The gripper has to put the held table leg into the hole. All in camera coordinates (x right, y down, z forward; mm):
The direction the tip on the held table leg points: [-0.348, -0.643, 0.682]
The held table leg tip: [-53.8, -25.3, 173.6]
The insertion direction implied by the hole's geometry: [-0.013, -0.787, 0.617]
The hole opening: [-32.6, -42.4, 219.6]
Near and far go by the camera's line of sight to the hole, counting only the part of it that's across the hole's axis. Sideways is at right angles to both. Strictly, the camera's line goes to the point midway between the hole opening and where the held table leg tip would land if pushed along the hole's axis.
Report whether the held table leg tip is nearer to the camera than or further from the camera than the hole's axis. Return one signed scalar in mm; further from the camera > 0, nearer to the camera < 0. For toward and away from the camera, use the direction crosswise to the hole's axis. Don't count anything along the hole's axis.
-18.2

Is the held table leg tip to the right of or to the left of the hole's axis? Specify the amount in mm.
left, 28.4 mm

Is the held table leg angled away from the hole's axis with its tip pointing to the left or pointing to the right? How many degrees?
left, 16 degrees

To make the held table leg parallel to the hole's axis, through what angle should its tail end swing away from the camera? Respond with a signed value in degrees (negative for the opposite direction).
14
